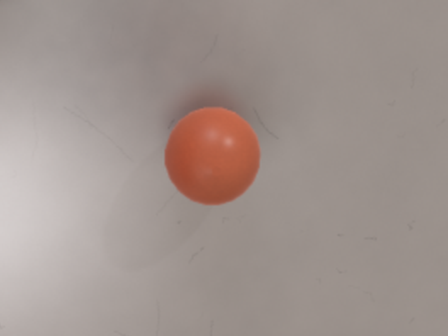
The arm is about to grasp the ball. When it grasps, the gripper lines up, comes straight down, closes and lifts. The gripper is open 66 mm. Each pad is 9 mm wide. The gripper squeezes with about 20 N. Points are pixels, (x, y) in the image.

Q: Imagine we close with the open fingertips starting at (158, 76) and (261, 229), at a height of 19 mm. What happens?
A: It's held firmly, and lifts cleanly.
